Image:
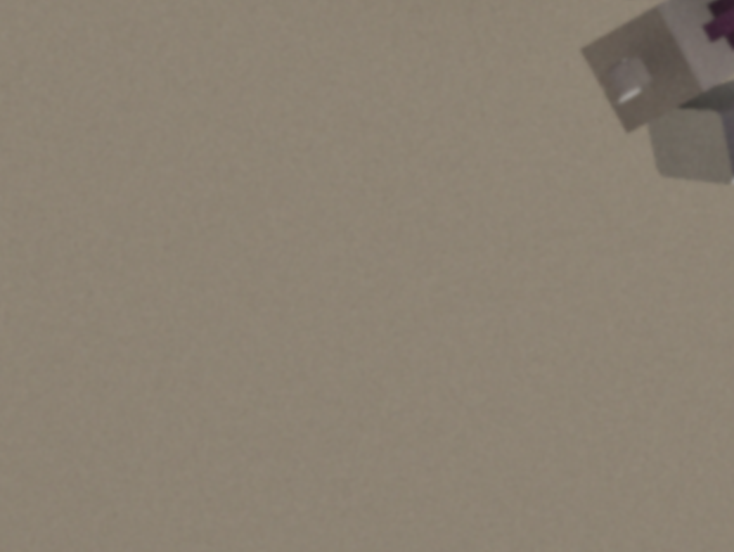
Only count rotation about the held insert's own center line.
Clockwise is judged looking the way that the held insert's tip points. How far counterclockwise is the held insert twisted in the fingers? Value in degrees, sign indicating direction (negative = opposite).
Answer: -20

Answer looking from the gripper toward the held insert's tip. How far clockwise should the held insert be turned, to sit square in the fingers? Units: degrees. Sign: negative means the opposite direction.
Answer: -20
